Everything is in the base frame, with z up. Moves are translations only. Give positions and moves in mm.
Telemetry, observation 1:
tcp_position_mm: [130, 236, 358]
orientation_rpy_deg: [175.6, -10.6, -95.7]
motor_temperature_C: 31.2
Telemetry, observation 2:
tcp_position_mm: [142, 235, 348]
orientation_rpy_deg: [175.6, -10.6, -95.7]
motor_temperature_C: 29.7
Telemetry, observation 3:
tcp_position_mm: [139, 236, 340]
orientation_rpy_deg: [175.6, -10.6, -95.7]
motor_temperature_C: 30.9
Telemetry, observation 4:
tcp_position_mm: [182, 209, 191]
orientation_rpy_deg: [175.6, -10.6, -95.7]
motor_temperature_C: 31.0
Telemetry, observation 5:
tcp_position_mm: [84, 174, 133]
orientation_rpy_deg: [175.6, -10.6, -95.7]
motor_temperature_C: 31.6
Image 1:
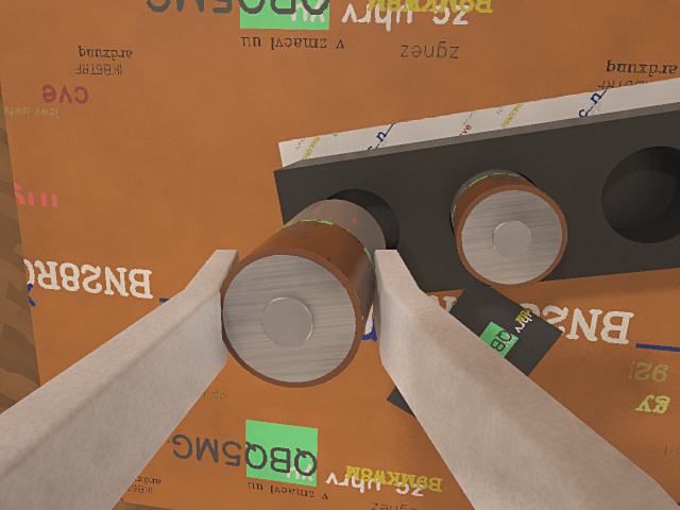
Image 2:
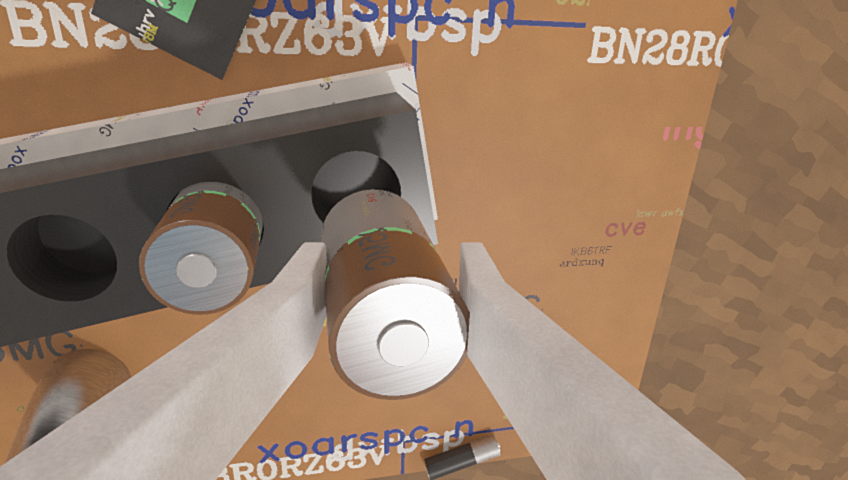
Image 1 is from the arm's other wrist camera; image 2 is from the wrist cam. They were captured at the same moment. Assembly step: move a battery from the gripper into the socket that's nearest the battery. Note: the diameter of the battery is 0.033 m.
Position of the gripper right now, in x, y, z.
[84, 174, 133]
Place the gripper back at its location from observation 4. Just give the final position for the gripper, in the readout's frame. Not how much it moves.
[182, 209, 191]
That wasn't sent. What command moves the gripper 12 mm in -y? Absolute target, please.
[84, 162, 133]
